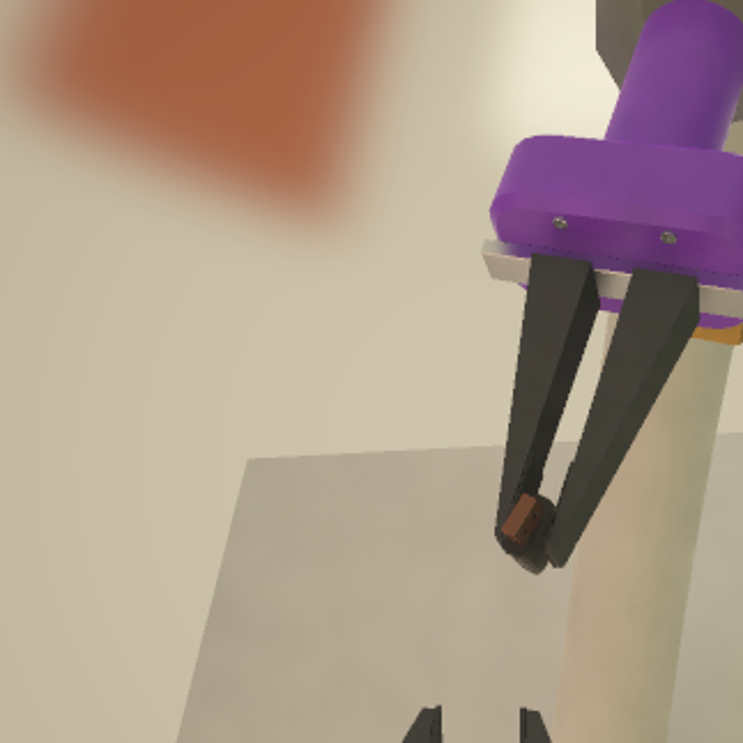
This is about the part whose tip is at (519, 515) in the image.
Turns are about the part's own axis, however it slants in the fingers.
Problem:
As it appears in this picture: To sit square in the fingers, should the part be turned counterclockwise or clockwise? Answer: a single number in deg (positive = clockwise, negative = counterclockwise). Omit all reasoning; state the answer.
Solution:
-15
